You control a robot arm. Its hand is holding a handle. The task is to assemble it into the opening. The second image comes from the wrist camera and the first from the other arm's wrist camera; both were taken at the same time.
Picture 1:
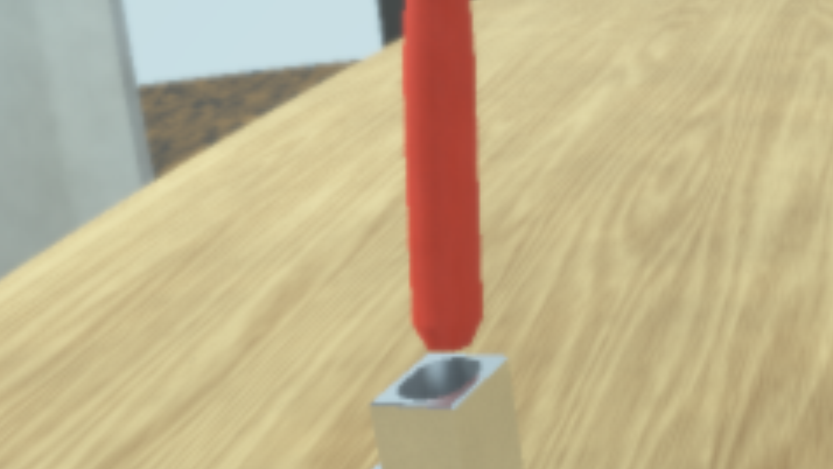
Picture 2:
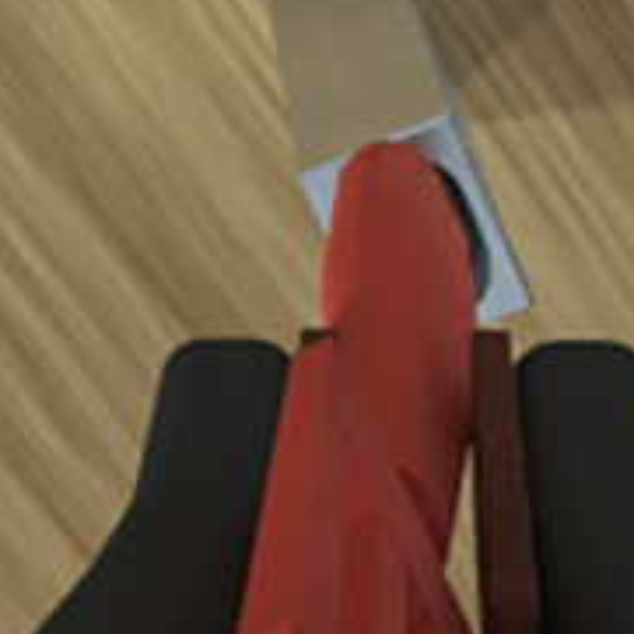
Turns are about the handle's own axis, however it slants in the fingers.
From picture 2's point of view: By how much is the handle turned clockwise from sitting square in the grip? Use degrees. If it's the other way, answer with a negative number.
-25

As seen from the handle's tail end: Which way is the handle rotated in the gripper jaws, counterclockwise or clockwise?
Counterclockwise

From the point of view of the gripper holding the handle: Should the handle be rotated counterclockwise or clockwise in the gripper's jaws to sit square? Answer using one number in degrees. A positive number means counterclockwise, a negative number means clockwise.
-25
